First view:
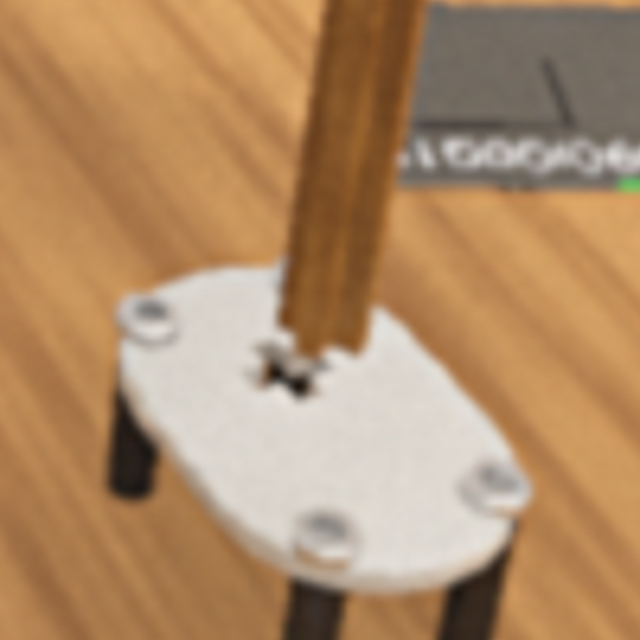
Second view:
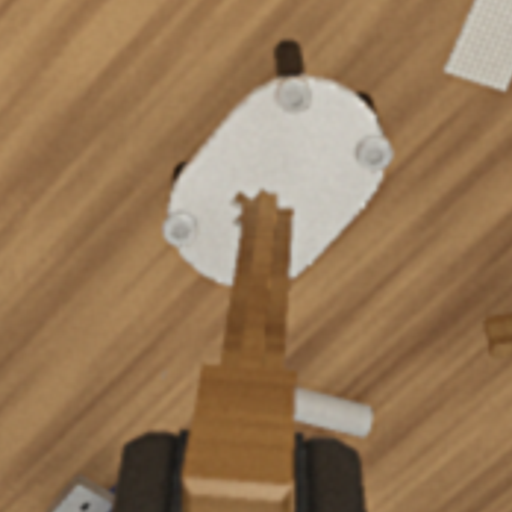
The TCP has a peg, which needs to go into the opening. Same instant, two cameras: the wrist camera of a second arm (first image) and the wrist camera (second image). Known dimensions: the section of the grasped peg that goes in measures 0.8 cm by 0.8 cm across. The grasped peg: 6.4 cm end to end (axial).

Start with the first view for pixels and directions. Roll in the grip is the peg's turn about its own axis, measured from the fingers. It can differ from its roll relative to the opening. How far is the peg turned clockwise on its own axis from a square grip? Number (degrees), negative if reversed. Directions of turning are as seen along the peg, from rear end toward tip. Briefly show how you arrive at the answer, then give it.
Across its tip, its midline runs from [279, 321] to [364, 351]
Square in the fingers, that would run from [279, 321] to [364, 351]
So it's rolled about 0°
Answer: 0

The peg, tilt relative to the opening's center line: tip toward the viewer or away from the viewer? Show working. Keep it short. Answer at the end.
If it were straight, the peg would be seen about 51° from end-on
It's seen about 56° from end-on
Its rear end leans 56 - 51 = 5° away from the viewer, so its tip points toward the viewer
Answer: toward

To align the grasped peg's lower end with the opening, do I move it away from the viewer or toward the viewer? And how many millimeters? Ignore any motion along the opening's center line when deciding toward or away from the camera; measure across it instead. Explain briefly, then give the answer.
The first view: tip at [321, 336], opening at [287, 370]
The second view: tip at [268, 214], opening at [253, 210]
Let g be the gap along the axis, d the offset away from the first view's camera, and s the offset to the right in the first view
s ≈ 2.5 mm
In the first view it looks 3.5 mm out along the axis: 0.77 g + 0.64 d = 3.5
In the second view it looks 2.4 mm across the axis (right is positive): -0.97 d - 0.24 s = 2.4
Solving: g = 7.1 mm, d = -3.1 mm
Answer: away, 3.1 mm

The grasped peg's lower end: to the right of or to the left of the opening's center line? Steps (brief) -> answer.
Tip at [321, 336], opening at [287, 370]
Gap along the axis ≈ 7.1 mm
Pushed straight in, it lands at [312, 396]
Its miss has a component of 28.6 px to the right
Scale that way ≈ 11.34 px/mm
Offset = 28.6 / 11.34 = 2.5 mm
Answer: right
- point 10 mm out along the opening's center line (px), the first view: [299, 283]
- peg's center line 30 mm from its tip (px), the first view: [368, 42]
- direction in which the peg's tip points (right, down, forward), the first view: [-0.04, 0.89, 0.45]
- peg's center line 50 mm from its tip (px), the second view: [245, 434]
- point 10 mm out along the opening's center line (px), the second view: [254, 241]
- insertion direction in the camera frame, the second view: [0.00, -0.34, 0.94]
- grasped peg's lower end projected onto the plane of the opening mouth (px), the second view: [267, 193]

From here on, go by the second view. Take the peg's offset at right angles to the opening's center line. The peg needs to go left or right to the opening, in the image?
Left

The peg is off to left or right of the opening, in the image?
Right
